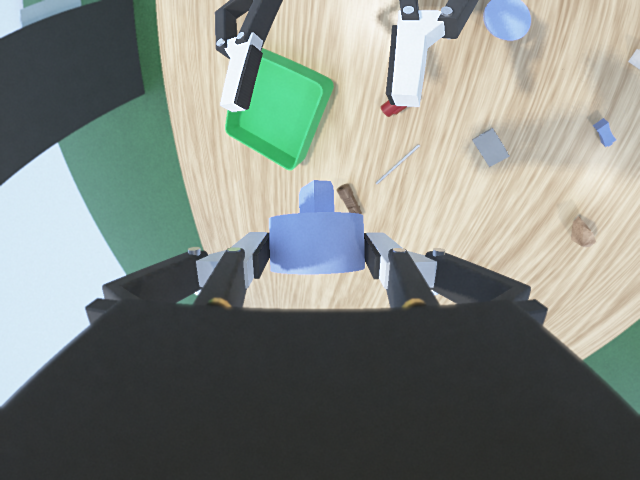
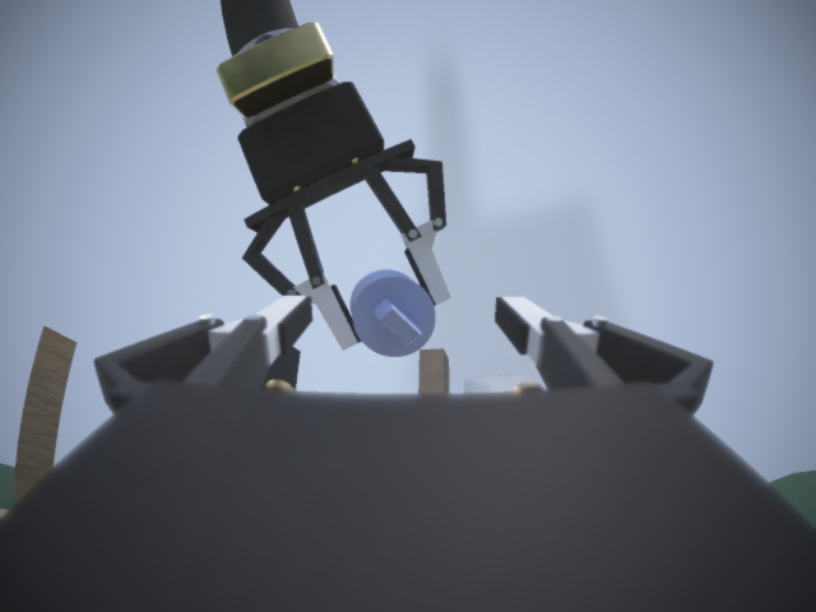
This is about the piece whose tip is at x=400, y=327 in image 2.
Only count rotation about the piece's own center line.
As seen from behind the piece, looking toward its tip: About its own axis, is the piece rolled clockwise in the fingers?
yes
